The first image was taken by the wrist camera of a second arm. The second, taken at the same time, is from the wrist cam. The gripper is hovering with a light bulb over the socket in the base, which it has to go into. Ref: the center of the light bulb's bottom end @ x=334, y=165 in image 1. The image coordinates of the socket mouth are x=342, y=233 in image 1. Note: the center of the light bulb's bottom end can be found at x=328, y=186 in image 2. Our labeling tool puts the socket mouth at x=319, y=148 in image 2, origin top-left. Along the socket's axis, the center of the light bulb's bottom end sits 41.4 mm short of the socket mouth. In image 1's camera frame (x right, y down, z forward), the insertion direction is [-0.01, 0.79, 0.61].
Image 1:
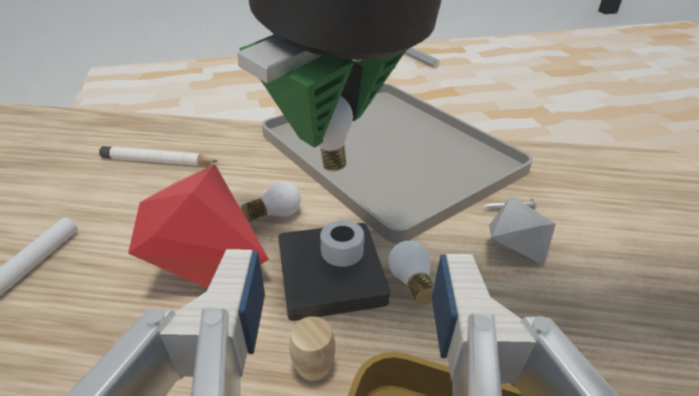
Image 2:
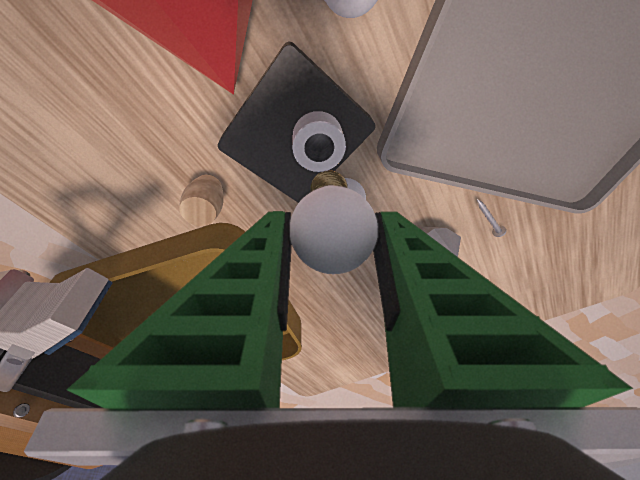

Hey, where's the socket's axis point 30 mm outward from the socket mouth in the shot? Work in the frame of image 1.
x=342, y=188
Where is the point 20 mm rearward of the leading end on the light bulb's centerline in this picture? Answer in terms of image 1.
x=329, y=128
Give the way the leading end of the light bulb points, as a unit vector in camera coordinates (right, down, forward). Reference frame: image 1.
[0.10, 0.80, 0.59]
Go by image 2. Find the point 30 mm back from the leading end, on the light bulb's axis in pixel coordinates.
x=334, y=239
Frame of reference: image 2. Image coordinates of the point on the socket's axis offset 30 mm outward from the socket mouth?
x=324, y=182
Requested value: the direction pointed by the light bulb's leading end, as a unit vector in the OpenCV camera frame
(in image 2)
[-0.01, -0.55, 0.84]
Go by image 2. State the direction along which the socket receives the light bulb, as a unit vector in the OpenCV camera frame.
[-0.05, -0.62, 0.78]
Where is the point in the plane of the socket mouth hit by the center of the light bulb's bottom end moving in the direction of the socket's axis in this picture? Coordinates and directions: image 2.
x=320, y=137
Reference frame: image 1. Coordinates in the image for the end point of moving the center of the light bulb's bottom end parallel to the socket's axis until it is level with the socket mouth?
x=335, y=229
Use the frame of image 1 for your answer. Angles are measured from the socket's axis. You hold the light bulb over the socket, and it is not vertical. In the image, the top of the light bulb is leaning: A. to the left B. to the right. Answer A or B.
A
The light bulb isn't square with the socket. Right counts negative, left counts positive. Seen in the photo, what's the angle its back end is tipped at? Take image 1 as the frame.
6°
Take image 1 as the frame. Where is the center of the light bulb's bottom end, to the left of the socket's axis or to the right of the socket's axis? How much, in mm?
left, 4 mm
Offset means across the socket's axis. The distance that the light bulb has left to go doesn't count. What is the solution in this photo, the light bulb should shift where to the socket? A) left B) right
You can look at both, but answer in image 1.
B
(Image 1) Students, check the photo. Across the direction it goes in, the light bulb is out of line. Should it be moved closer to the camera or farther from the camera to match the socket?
Closer
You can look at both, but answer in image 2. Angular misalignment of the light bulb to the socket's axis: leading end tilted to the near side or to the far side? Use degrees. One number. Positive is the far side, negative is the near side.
6
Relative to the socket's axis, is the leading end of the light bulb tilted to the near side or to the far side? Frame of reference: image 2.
far side
